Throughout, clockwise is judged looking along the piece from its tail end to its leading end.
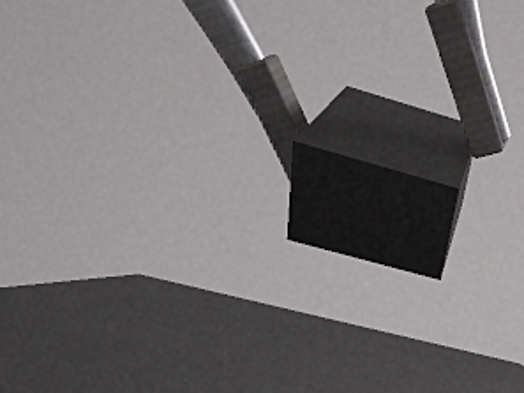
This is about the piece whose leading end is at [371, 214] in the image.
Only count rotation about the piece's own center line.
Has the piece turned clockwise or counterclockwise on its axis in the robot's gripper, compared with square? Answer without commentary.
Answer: Counterclockwise

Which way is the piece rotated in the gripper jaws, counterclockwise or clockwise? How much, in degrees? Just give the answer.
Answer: 32° counterclockwise
